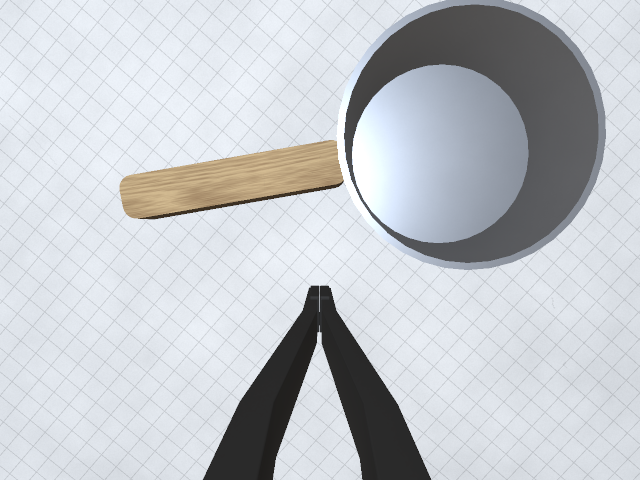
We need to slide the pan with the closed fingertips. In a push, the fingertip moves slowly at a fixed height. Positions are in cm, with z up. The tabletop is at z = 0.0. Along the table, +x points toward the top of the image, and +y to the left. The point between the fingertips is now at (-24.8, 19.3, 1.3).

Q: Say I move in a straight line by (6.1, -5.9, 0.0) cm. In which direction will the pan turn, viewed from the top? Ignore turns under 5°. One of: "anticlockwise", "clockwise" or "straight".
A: anticlockwise

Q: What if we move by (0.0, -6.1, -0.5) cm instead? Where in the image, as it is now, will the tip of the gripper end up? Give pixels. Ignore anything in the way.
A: (419, 300)
